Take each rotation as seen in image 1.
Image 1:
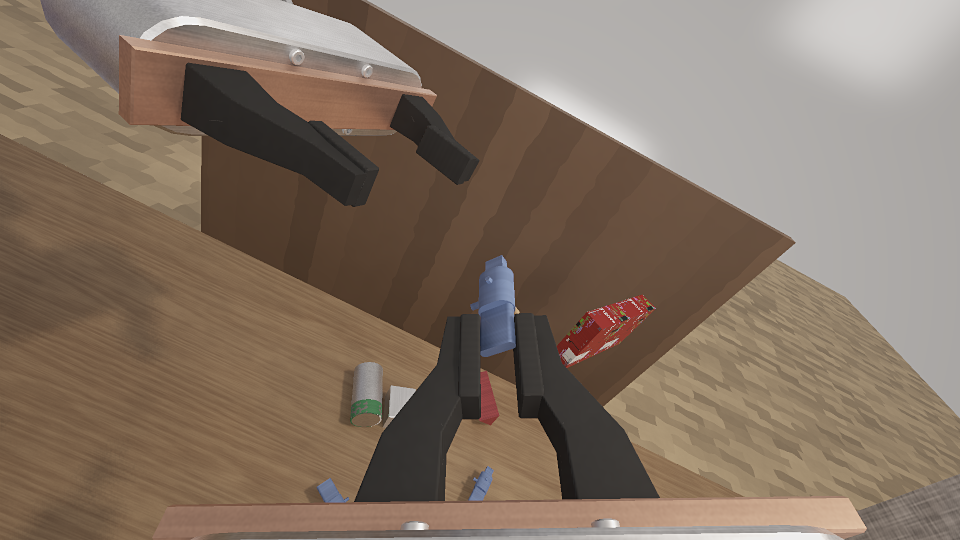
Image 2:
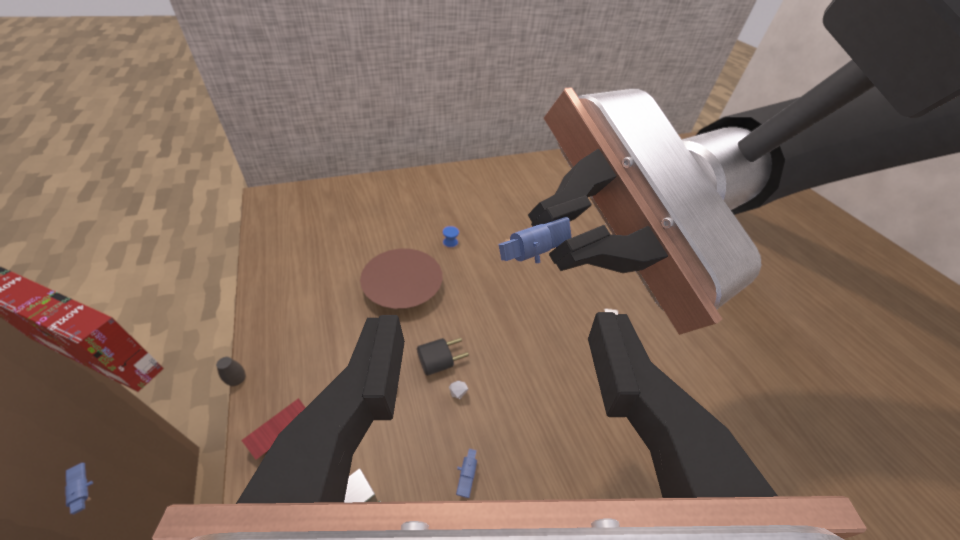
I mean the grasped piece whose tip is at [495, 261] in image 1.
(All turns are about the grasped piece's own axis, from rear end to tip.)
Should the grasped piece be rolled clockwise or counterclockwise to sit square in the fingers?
clockwise
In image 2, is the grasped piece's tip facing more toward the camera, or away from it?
toward
